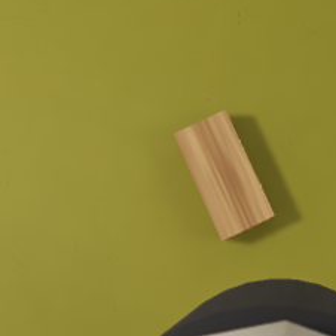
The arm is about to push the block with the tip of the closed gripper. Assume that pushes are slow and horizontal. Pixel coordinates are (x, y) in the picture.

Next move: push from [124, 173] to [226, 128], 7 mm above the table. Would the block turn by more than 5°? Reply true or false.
true
